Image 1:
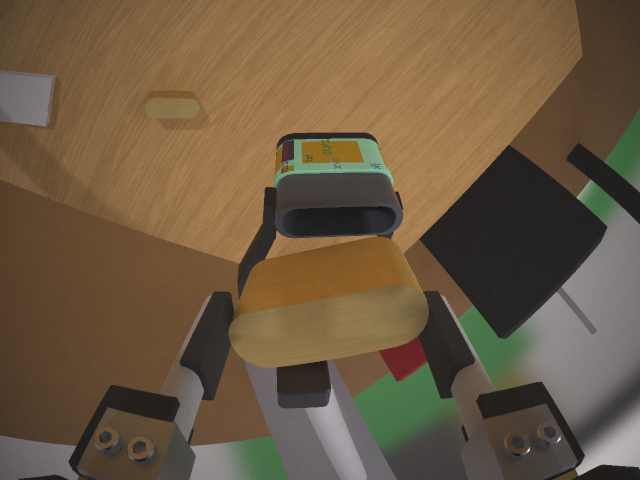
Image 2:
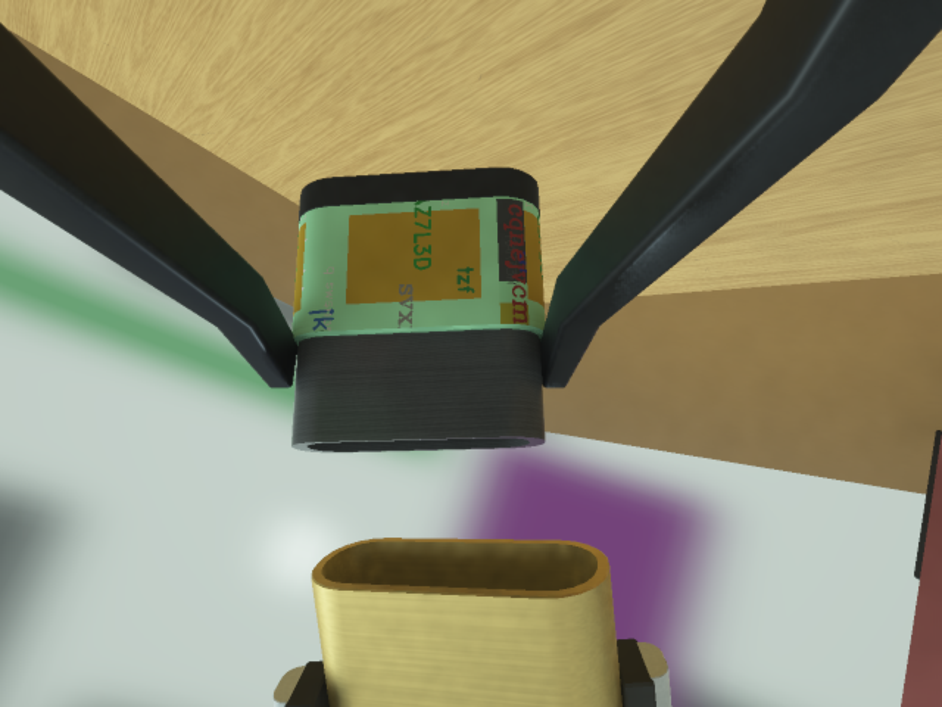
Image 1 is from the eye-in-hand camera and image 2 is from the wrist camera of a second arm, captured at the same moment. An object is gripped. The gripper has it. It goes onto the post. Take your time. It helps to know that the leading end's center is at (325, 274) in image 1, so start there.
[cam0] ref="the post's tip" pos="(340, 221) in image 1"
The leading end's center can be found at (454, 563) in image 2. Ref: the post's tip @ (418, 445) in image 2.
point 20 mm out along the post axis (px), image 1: (346, 259)
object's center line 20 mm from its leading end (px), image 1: (326, 307)
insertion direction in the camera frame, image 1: [-0.07, -0.73, 0.69]
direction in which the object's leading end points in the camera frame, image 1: [0.00, -0.41, 0.91]
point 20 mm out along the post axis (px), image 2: (417, 544)
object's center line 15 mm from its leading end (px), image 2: (462, 635)
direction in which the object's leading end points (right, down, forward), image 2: [-0.11, -0.99, -0.10]
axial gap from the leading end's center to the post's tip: 23.5 mm
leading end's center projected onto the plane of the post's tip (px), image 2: (452, 441)
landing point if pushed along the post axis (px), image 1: (321, 229)
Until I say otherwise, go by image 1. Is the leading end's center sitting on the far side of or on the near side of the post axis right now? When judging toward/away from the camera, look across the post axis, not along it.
far side
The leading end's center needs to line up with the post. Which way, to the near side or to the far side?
near side
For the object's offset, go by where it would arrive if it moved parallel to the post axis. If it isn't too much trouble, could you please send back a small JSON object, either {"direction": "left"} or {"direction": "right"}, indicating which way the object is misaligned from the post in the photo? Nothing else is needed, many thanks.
{"direction": "left"}
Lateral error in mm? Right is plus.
-8.3 mm
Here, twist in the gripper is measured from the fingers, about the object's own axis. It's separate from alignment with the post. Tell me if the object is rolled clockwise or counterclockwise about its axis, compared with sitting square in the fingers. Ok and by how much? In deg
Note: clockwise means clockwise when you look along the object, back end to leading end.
13° counterclockwise
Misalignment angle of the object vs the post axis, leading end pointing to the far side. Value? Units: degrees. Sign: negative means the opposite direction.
23
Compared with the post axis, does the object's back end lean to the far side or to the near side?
near side
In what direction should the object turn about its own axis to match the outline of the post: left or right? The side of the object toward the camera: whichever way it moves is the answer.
right
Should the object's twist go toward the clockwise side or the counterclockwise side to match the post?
clockwise
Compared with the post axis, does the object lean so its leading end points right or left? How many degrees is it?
1° right
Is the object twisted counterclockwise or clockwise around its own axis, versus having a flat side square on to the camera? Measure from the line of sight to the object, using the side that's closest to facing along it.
counterclockwise
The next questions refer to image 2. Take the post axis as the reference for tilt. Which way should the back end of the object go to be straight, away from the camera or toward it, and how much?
Toward the camera, 22 degrees.
